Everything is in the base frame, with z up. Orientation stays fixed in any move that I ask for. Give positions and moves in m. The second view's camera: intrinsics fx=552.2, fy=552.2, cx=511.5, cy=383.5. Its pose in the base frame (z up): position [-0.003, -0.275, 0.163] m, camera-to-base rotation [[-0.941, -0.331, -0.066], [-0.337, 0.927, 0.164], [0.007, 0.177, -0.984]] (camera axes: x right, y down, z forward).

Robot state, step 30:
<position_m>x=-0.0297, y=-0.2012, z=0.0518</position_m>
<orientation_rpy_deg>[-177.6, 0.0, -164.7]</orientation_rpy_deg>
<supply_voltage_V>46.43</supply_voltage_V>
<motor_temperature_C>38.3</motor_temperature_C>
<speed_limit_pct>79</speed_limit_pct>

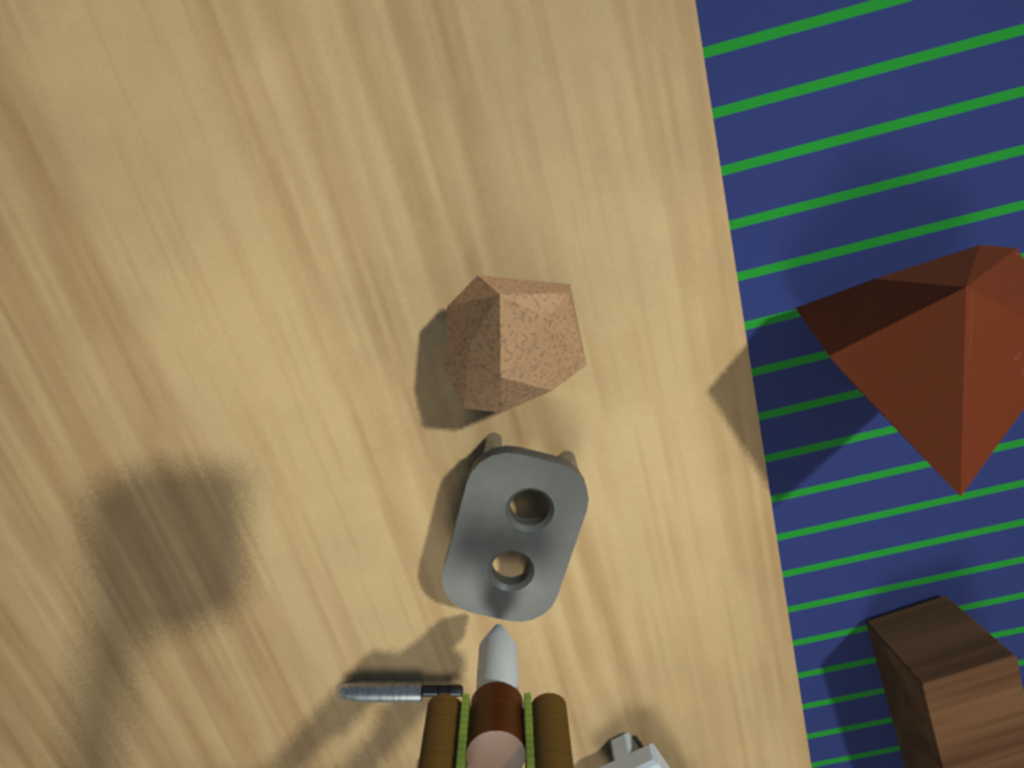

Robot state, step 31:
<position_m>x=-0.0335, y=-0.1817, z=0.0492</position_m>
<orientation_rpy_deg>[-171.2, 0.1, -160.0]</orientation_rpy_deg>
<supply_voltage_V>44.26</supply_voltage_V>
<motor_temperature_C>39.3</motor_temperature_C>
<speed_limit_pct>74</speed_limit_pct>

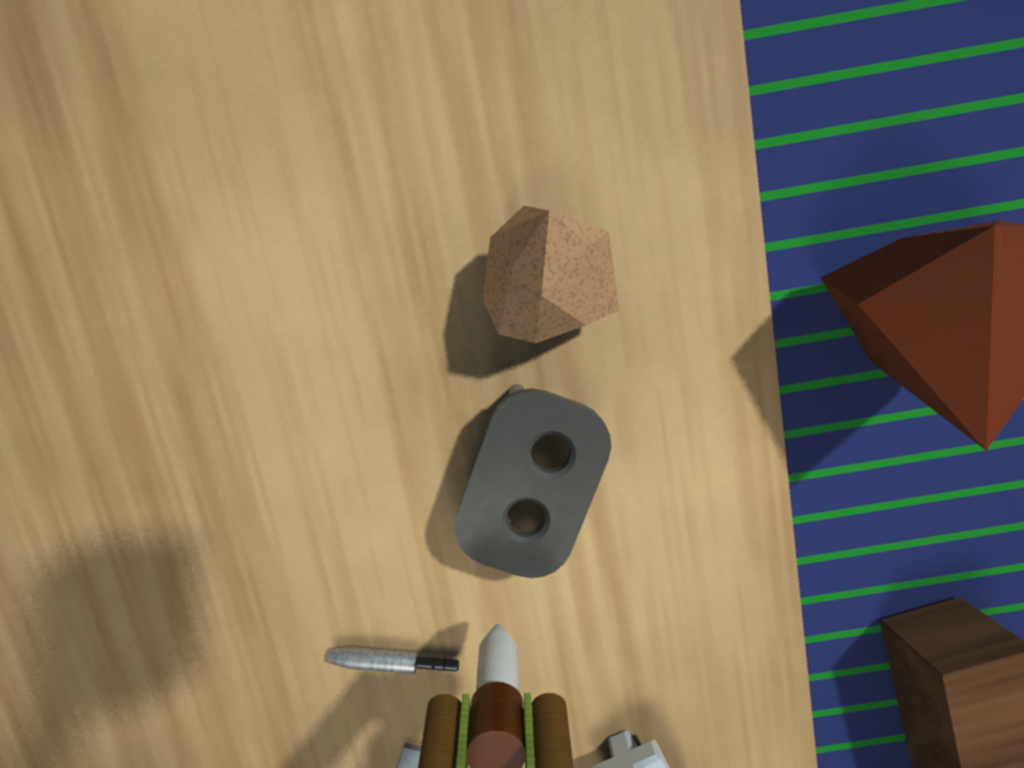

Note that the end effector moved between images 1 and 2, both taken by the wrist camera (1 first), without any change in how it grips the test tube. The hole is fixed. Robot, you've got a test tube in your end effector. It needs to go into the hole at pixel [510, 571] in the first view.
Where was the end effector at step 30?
x=-0.0297, y=-0.2012, z=0.0518
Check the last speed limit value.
74%
